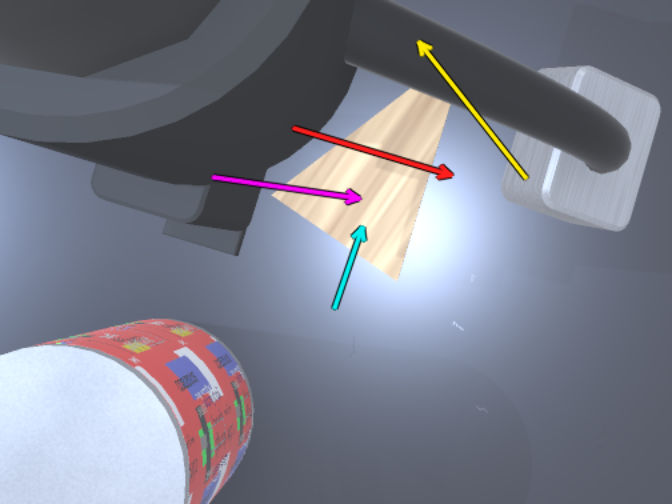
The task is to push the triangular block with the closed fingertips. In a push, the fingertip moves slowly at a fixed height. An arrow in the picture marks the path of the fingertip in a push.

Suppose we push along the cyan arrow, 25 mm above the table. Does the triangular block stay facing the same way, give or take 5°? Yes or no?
Yes
